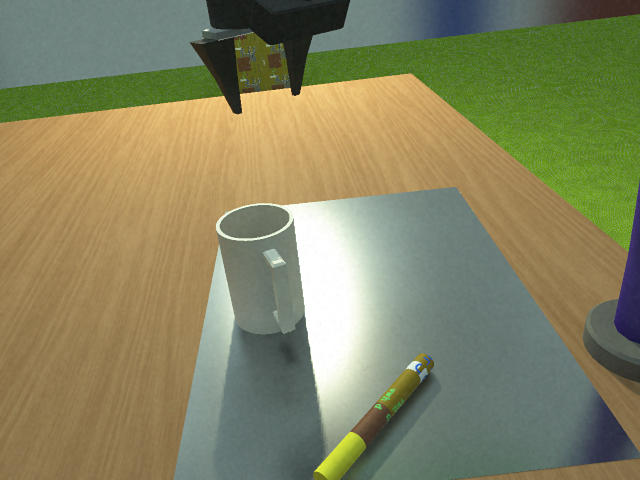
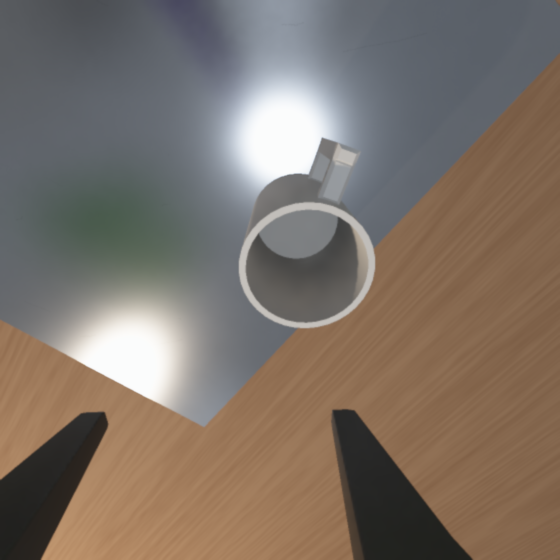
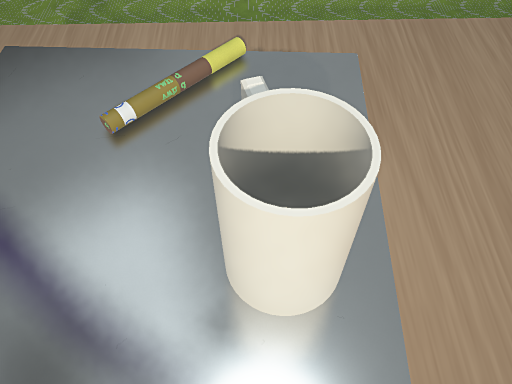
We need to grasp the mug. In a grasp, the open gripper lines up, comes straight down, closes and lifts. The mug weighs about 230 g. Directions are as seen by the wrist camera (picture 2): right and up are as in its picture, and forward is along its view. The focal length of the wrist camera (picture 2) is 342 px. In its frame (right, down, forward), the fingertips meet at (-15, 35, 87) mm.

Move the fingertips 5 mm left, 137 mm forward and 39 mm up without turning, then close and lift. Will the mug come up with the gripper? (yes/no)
yes
